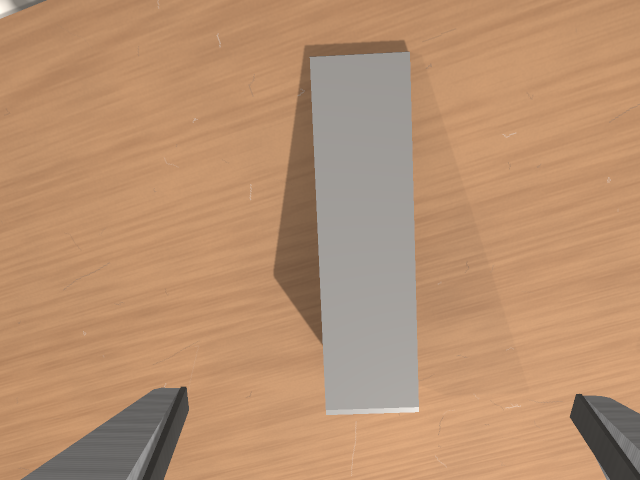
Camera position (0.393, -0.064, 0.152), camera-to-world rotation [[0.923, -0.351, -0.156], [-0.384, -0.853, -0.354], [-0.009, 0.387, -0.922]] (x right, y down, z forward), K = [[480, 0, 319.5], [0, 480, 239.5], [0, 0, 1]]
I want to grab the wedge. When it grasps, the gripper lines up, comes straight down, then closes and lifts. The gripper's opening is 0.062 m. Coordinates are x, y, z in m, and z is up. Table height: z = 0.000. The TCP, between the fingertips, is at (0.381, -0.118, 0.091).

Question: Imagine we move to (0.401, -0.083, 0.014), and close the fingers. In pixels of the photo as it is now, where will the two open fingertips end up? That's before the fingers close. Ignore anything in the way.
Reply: (264, 91) and (488, 94)

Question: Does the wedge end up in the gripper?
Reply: No.

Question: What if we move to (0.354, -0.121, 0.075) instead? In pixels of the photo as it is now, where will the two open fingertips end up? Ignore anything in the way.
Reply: (98, 397) and (403, 402)

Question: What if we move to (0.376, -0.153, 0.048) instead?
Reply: (276, 387) and (505, 392)

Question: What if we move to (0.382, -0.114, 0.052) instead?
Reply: (230, 270) and (496, 275)

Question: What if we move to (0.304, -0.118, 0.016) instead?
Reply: (41, 314) and (229, 317)

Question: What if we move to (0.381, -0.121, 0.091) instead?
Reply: (199, 414) and (576, 421)

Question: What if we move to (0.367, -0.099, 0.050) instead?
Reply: (139, 235) and (408, 239)

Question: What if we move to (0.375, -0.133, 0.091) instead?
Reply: (197, 471) and (552, 478)
